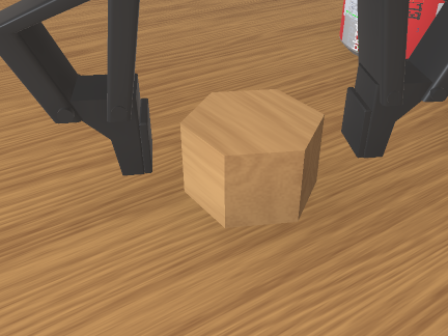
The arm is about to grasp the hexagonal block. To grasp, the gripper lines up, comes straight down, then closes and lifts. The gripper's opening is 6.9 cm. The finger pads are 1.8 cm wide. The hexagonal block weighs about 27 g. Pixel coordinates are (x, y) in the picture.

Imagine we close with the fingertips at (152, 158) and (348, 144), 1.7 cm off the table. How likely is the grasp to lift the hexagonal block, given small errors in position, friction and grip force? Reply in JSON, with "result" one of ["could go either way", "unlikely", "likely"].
{"result": "likely"}
